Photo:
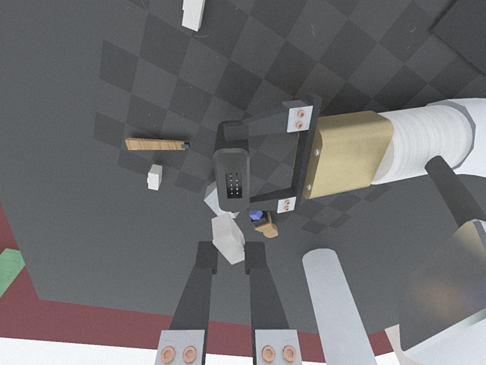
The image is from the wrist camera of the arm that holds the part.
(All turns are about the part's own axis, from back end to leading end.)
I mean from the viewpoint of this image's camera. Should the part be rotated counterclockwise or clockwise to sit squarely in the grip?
Clockwise
